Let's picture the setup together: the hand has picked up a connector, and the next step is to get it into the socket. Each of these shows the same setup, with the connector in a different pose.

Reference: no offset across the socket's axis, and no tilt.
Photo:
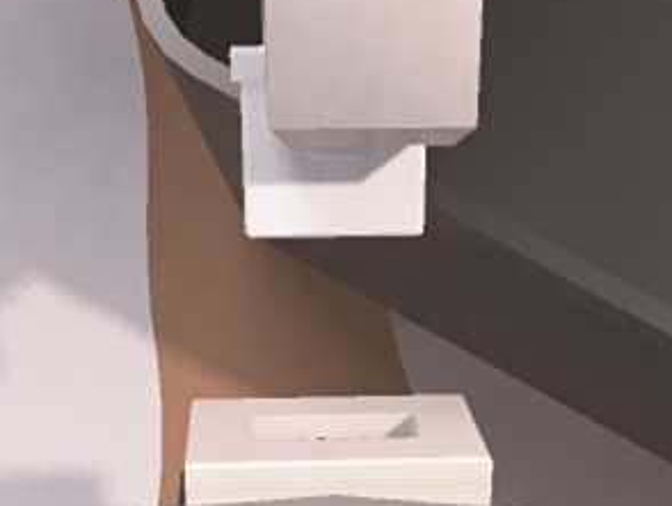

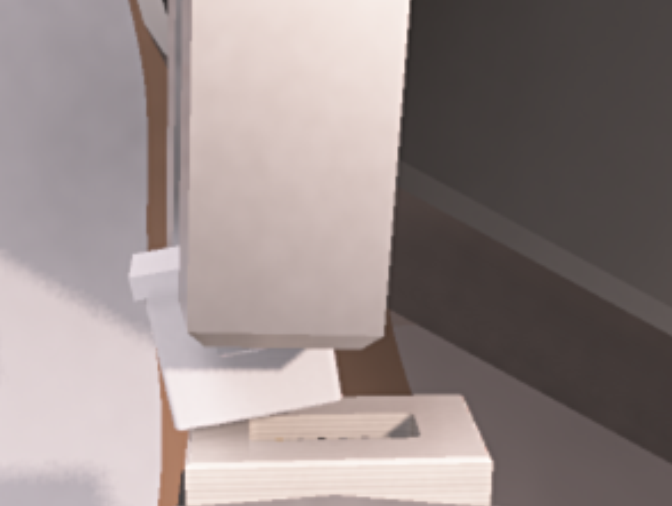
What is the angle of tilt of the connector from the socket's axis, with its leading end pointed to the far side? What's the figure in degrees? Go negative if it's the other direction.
3.7

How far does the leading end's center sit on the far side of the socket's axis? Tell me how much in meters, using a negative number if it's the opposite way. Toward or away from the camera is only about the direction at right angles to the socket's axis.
-0.001

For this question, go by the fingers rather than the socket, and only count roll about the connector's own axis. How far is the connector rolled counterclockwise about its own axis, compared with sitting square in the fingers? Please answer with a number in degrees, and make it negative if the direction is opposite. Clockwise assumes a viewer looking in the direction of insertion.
-5.8

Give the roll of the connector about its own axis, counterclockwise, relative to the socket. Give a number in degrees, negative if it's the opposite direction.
0.7

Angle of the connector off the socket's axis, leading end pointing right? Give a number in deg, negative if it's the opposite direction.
9.2
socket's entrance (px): x=333, y=426
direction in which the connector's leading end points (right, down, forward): [0.16, 0.85, 0.50]

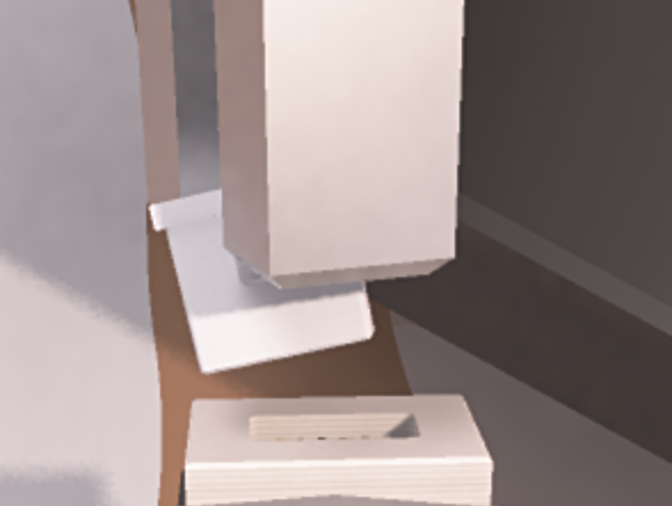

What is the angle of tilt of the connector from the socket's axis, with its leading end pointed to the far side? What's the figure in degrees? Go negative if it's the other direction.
-10.5

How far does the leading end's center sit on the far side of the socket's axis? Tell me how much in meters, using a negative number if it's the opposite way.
-0.004

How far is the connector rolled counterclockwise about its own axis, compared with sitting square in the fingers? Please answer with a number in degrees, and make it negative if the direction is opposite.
-23.3

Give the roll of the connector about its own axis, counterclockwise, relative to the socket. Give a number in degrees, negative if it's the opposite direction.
-4.4

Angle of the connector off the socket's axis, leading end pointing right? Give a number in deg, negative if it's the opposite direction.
12.1
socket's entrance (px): x=333, y=426
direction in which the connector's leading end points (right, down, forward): [0.22, 0.94, 0.28]

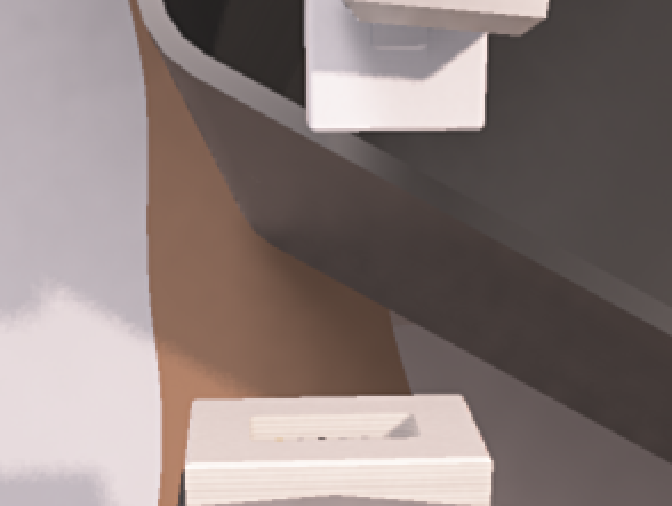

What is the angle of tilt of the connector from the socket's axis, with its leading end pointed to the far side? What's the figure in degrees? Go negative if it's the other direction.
-1.0

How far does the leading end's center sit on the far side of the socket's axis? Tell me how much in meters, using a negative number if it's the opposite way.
0.006

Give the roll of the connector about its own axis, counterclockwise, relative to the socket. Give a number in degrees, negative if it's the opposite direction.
0.0

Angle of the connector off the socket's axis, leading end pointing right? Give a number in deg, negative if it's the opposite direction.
0.2
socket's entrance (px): x=333, y=426
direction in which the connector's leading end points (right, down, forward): [0.01, 0.90, 0.43]

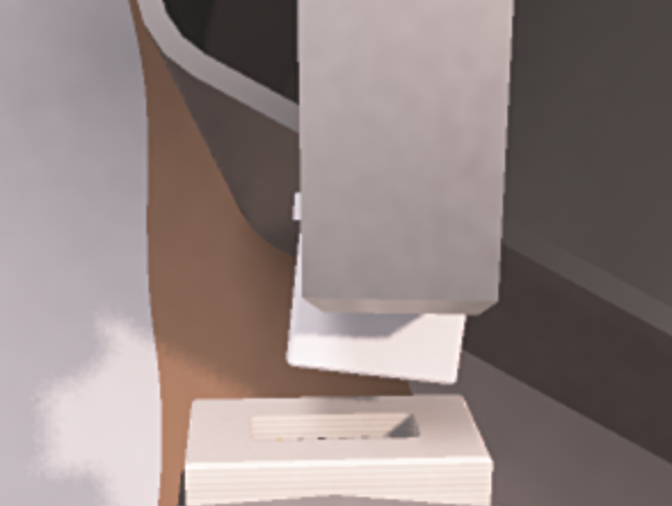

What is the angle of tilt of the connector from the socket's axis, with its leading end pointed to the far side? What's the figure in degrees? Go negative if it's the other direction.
-8.3

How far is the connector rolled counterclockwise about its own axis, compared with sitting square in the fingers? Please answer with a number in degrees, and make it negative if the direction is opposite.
5.8

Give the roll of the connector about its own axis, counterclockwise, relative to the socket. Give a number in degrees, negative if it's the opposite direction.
-1.7

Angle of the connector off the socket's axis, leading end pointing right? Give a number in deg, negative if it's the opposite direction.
-6.8
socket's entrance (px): x=333, y=426
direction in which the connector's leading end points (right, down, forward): [-0.12, 0.94, 0.31]
